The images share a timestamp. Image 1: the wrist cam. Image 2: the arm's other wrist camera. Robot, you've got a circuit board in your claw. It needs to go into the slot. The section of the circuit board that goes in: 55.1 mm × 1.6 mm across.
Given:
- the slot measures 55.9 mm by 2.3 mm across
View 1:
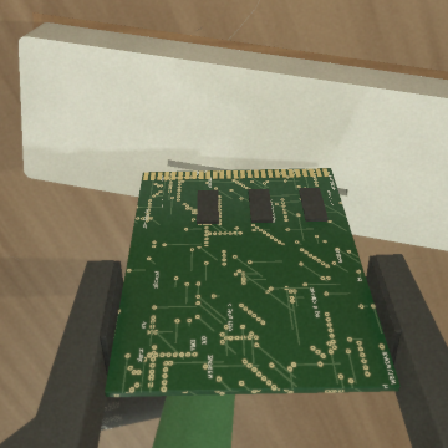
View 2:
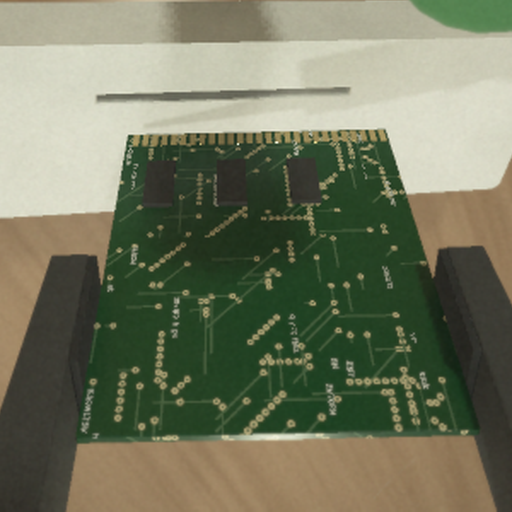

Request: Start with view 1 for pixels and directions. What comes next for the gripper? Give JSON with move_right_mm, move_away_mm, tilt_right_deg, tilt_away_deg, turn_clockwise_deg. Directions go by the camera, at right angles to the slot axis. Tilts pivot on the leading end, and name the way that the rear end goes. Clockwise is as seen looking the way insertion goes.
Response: {"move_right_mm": 6.0, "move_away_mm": 5.2, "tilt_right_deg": -9, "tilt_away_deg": -5, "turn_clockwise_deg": 7}

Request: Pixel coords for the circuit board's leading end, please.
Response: (236, 171)

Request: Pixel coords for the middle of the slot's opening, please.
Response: (256, 178)

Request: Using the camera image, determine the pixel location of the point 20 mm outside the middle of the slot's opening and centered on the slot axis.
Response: (250, 217)

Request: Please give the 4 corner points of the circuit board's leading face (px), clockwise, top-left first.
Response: (145, 171), (328, 167), (327, 171), (146, 176)

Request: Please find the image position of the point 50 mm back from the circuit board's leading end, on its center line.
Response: (247, 320)

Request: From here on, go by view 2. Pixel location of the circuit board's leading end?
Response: (256, 134)

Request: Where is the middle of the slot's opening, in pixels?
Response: (227, 95)

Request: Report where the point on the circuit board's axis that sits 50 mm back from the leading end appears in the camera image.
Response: (270, 338)

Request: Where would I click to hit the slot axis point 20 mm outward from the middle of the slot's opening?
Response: (243, 164)

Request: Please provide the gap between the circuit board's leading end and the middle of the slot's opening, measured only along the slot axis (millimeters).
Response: 6.7 mm

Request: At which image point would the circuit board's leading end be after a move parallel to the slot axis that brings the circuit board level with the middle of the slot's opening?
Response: (250, 112)

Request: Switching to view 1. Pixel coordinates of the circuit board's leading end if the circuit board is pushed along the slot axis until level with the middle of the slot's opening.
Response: (239, 160)
